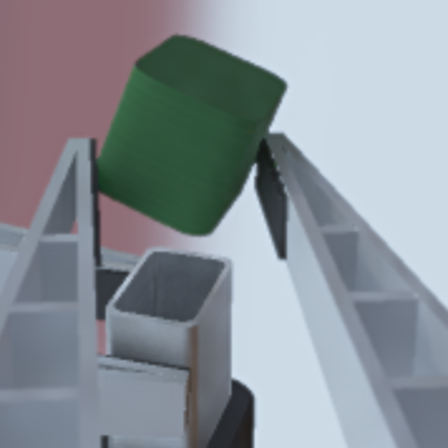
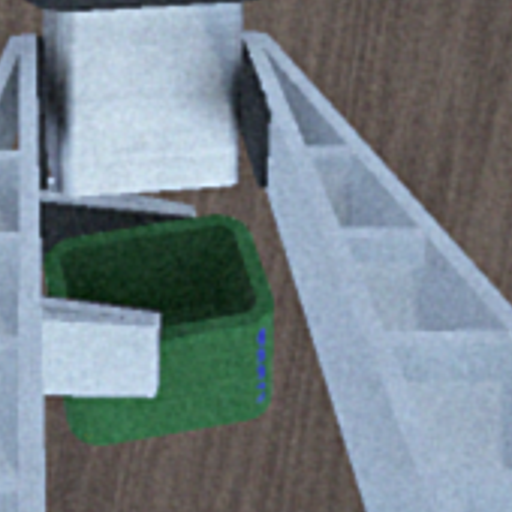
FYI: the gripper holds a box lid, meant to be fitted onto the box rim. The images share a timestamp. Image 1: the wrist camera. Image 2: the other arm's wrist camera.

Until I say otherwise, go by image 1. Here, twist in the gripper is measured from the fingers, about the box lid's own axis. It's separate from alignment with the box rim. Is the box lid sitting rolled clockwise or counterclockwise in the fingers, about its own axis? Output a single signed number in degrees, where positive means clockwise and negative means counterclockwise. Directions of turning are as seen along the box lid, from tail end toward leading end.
22
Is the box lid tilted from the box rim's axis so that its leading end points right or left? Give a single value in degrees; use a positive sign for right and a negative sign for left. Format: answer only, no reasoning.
-21
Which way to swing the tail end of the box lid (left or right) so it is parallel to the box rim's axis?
Left
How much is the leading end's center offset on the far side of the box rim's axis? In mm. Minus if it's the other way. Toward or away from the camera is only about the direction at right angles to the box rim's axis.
1.9
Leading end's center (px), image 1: (168,185)
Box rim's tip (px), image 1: (171,284)
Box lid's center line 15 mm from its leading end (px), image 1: (209,87)
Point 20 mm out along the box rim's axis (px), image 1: (170,149)
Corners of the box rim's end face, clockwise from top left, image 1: (150,245), (235,258), (194,329), (101,313)
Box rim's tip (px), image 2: (140,166)
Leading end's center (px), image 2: (156,280)
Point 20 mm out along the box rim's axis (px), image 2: (139,325)
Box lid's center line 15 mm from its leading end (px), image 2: (160,362)
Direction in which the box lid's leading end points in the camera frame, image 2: [-0.09, -0.80, -0.60]
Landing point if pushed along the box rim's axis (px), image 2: (157,168)
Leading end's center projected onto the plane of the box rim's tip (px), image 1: (169,277)
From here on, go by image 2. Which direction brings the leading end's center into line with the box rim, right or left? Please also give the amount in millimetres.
Left, 1.8 mm
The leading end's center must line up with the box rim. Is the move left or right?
Left
